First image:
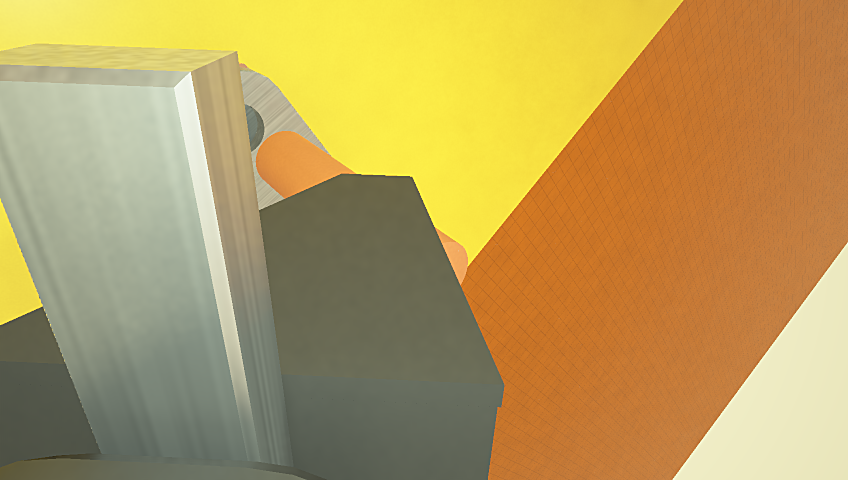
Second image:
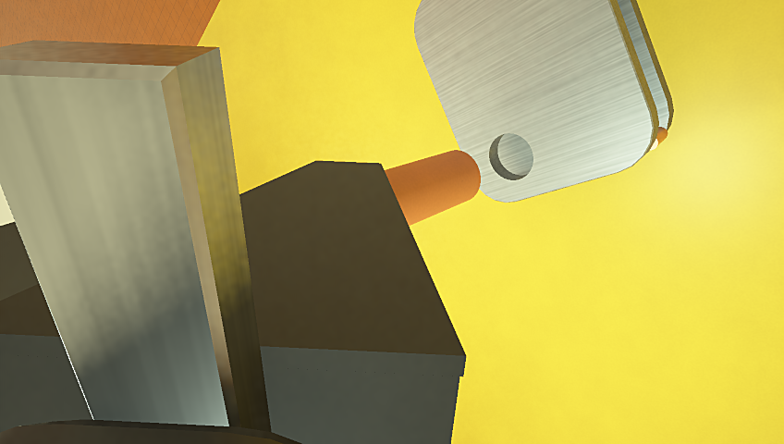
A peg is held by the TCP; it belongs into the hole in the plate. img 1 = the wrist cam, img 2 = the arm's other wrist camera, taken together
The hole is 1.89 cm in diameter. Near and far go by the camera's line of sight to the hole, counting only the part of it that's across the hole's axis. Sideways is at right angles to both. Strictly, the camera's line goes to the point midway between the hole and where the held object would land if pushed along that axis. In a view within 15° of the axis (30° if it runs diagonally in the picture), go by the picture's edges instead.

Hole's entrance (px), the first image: (238, 130)
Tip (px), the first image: (283, 159)
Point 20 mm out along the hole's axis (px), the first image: (258, 145)
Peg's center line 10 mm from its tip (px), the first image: (298, 170)
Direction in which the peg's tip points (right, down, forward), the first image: [-0.62, -0.45, 0.64]
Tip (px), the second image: (458, 176)
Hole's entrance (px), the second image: (510, 157)
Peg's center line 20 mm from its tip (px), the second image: (421, 189)
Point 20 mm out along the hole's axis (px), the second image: (484, 171)
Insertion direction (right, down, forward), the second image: [0.63, -0.35, 0.69]
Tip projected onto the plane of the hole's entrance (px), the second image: (503, 152)
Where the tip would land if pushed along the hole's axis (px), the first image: (248, 132)
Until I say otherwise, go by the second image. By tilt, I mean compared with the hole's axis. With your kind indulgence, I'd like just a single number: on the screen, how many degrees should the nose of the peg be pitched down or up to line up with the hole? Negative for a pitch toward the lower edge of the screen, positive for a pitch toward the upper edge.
+5°
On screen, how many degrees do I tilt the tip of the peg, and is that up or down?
5°, up
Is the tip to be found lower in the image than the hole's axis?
No
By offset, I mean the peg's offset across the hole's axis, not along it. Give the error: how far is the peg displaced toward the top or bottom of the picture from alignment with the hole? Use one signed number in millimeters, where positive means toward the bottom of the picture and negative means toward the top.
-3 mm
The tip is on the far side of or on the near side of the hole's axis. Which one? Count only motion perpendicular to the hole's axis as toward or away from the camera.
Far side
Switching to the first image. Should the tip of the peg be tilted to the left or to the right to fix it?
The tip should be tilted to the right.
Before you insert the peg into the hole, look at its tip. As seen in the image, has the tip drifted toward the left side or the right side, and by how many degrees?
The left side, 3 degrees
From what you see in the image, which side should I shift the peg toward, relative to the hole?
The left
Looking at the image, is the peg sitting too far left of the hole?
No
